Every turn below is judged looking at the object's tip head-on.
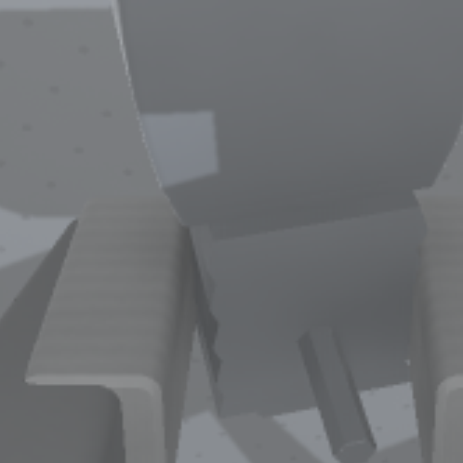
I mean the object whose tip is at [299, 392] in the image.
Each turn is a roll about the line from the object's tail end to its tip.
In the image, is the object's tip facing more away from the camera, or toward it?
away
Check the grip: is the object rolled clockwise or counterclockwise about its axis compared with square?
clockwise
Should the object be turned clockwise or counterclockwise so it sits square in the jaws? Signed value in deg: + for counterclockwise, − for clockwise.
13
